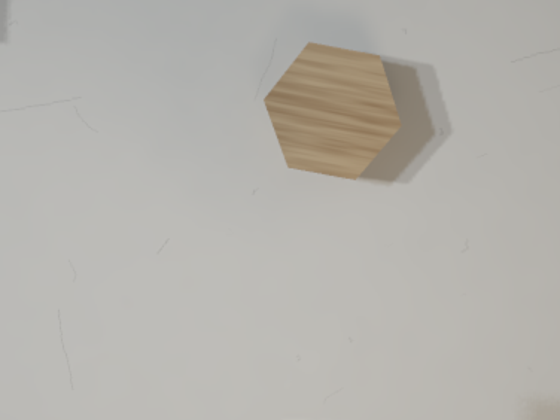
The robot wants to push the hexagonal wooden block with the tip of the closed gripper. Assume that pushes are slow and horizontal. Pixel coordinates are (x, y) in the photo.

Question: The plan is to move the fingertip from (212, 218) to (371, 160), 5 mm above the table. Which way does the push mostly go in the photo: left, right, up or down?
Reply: right

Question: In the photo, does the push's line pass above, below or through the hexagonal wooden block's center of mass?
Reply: Below it

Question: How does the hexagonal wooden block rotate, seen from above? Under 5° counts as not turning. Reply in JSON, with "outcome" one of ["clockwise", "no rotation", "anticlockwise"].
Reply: {"outcome": "anticlockwise"}
